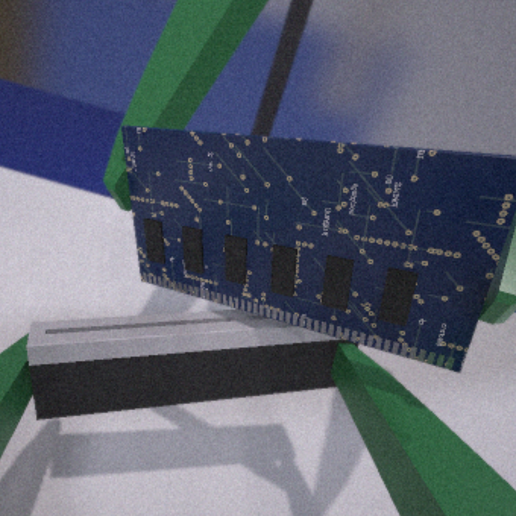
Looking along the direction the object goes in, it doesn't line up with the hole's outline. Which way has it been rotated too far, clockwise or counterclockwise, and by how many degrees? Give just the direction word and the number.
clockwise 43

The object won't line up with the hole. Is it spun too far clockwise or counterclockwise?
It's spun 43° too far clockwise.

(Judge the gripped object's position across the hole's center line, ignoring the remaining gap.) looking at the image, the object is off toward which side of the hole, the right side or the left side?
the right side

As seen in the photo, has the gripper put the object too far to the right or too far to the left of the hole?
It has put it too far to the right.

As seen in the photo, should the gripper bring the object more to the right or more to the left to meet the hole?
It should bring it more to the left.

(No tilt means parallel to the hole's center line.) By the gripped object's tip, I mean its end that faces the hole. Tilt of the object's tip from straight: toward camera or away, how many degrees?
Away, 2°

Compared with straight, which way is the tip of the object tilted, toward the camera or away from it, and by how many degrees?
Away from the camera, 2°

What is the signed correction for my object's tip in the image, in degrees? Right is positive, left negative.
-7°

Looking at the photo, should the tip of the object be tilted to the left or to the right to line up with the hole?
To the left.

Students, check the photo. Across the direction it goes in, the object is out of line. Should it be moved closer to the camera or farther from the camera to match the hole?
Farther

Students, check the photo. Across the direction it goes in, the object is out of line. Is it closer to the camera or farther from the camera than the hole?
Closer

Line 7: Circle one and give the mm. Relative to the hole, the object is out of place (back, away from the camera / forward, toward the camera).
Forward, toward the camera, 2.3 mm
